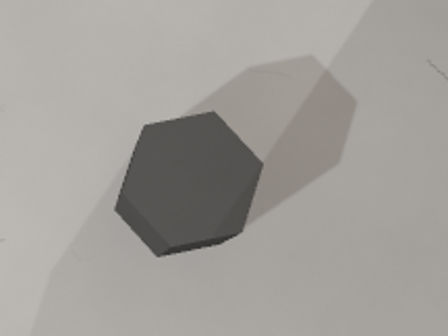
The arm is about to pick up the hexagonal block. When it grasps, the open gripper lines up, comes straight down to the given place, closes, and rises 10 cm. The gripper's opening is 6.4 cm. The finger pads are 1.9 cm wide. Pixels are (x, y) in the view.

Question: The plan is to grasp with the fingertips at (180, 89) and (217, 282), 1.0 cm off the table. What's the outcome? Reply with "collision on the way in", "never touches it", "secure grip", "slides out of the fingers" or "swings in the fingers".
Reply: secure grip
